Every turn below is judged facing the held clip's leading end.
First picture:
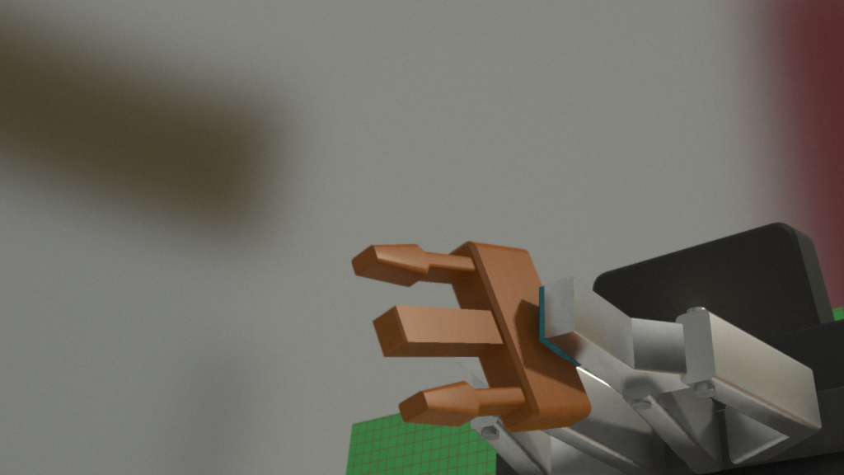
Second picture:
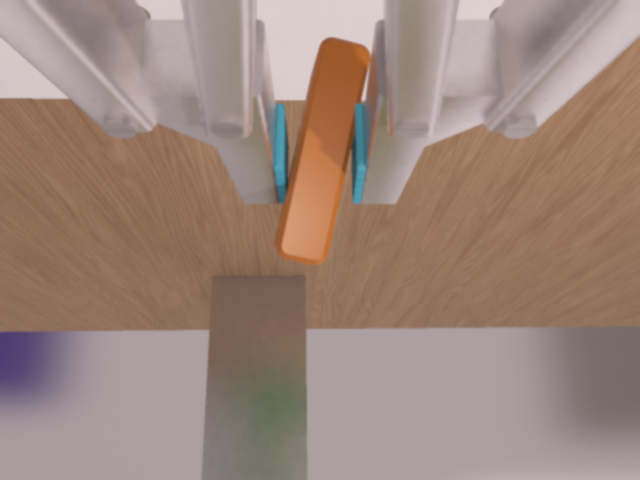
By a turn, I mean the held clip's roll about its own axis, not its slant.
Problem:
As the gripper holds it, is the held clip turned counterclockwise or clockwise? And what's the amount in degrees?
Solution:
Counterclockwise, 12 deg

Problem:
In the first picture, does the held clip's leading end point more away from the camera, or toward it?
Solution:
Toward

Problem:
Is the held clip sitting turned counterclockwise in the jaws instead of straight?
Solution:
Yes
